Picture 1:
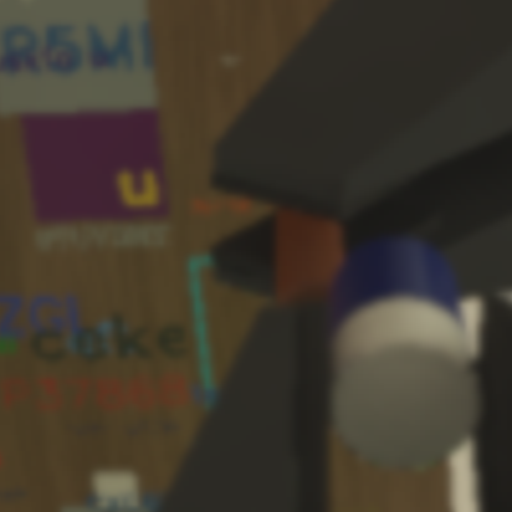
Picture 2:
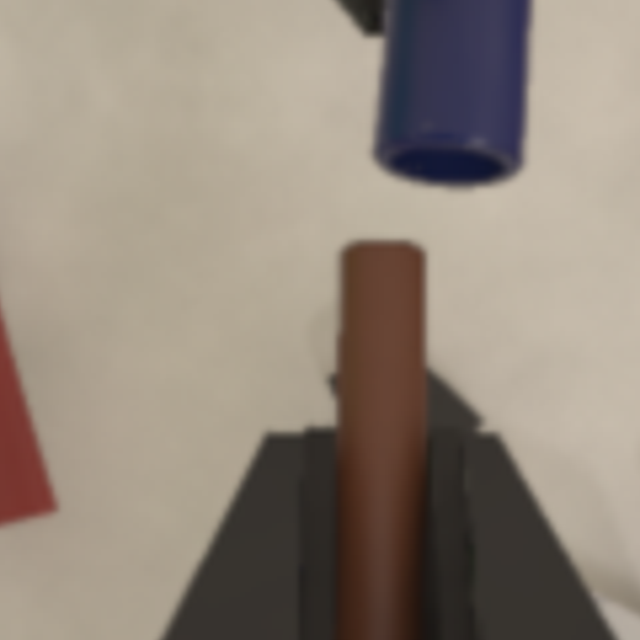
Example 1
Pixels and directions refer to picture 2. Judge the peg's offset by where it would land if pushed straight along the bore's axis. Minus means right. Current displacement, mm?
4.2 mm
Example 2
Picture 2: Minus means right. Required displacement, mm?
-4.2 mm
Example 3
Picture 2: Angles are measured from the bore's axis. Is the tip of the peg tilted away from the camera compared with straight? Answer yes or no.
no
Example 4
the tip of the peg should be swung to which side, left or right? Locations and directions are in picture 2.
right
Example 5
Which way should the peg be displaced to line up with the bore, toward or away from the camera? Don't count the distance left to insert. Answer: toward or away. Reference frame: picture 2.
toward
